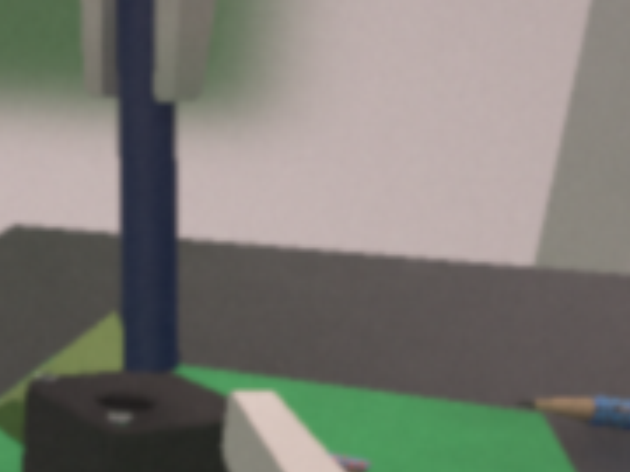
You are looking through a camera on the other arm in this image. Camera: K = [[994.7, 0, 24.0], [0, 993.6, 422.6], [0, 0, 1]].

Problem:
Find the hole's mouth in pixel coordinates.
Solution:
(126, 400)
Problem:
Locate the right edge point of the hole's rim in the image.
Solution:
(155, 403)
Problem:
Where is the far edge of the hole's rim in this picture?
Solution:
(127, 393)
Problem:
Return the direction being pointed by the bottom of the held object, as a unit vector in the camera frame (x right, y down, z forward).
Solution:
[0.04, 0.98, 0.20]
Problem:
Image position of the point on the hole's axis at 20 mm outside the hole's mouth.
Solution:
(133, 322)
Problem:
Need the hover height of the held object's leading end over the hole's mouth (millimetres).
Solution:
10
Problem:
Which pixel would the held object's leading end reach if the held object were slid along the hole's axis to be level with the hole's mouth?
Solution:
(146, 408)
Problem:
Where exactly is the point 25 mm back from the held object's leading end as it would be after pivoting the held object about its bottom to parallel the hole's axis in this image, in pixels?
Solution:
(161, 264)
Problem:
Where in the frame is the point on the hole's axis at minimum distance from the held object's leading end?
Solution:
(130, 361)
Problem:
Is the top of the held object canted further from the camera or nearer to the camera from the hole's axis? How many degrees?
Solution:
6° further
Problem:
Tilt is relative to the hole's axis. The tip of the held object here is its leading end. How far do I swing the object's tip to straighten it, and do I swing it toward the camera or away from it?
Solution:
6°, away from the camera
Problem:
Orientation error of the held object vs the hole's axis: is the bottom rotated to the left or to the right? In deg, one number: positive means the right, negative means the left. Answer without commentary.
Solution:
+6
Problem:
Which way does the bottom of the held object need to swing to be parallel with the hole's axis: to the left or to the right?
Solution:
left
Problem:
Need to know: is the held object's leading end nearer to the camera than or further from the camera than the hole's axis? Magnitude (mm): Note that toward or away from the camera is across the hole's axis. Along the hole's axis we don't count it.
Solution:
Unclear from this view: somewhere between 9 mm nearer and 4 mm further. I'd look again from closer, or from another side.
